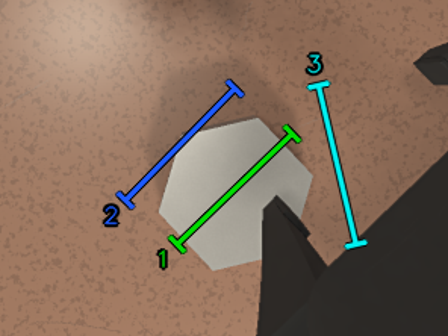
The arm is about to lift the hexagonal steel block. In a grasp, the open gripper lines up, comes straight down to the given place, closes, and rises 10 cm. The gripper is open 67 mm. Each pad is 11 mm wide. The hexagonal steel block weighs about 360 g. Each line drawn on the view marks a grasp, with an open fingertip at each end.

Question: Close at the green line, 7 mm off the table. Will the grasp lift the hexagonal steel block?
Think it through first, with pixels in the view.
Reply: Open fingertips: (177, 244) and (292, 133)
Way in: clear.
The fingers overlap it by 11 mm from their tips.
Width at the pads: 55 mm
Once gripped, the pads press on it head-on.
Weight: about 360 g
Center of mass: (234, 189), 1 mm horizontally from the middle of where it's gripped
The pads can hold that.
Answer: Yes
